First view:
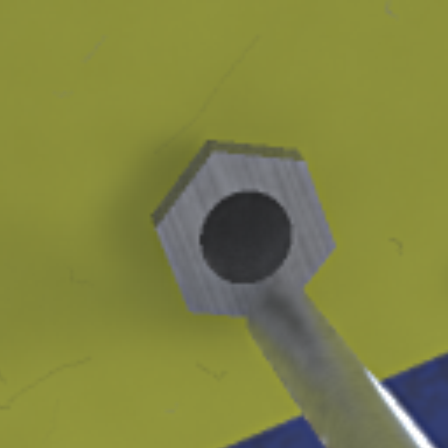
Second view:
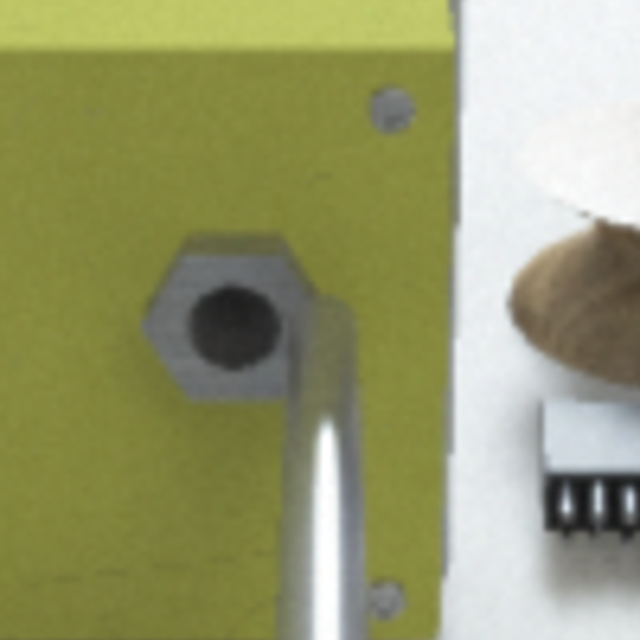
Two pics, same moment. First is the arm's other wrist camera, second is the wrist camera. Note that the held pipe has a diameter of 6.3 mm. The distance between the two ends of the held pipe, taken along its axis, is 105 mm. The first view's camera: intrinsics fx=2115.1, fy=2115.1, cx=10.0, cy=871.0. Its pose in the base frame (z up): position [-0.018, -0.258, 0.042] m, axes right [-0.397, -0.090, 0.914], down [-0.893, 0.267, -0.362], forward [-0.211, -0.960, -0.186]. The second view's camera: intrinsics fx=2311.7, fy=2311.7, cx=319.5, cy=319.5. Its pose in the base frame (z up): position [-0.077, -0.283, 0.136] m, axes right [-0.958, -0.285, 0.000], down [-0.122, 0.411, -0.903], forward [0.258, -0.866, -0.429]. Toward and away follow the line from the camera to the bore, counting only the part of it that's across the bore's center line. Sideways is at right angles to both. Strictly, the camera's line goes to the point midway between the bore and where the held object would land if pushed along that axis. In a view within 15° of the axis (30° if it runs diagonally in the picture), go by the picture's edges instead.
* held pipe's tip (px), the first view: (279, 317)
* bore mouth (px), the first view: (246, 237)
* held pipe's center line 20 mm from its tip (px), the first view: (324, 378)
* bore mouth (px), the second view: (233, 328)
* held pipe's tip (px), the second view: (322, 327)
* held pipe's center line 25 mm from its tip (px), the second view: (322, 446)
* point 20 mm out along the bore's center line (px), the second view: (225, 434)
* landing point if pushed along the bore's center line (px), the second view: (322, 325)
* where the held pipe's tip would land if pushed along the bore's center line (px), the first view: (279, 316)
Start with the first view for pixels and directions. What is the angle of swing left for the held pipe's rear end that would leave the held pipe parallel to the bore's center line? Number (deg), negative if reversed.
3
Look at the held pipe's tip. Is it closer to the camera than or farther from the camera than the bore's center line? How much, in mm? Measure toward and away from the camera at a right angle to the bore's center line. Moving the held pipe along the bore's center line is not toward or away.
8.0 mm farther
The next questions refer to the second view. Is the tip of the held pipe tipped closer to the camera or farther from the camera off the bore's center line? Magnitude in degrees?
3° farther
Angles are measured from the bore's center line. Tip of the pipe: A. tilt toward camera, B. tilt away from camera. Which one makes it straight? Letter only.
A
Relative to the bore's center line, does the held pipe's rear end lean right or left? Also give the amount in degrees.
0°
